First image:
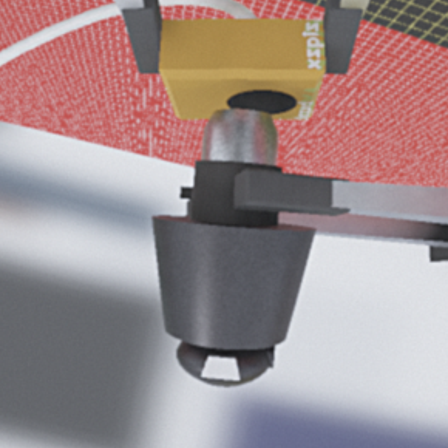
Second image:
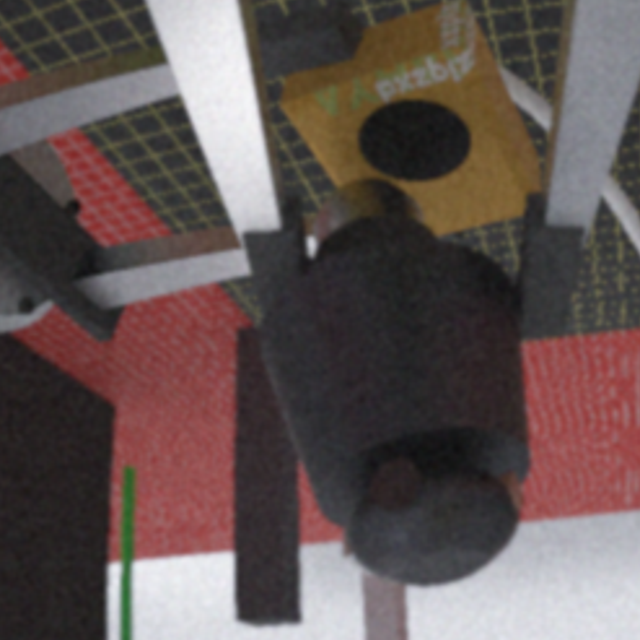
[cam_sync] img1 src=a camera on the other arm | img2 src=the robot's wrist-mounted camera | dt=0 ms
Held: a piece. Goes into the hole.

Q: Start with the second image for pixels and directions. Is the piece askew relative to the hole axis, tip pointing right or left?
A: left

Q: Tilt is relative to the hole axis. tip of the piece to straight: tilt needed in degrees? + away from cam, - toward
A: -1.7°

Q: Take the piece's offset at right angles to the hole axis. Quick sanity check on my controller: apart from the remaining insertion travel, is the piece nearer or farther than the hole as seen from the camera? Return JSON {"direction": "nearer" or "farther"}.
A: {"direction": "farther"}

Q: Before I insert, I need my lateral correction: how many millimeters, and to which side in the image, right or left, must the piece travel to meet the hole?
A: 8 mm, right

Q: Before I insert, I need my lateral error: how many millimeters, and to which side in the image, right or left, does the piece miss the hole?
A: 8 mm, left
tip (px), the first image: [242, 113]
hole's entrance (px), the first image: [262, 103]
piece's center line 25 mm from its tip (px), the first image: [234, 213]
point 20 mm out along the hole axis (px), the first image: [262, 173]
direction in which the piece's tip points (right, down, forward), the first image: [0.08, -1.00, 0.02]
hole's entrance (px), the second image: [414, 142]
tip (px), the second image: [364, 208]
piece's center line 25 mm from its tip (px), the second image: [388, 318]
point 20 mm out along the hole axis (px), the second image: [409, 226]
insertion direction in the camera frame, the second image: [0.02, -0.90, 0.44]
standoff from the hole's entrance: 7 mm
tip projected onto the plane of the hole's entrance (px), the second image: [367, 178]
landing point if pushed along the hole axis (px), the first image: [243, 87]

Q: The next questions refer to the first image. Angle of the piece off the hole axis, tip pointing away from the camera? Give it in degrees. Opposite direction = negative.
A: -11.8
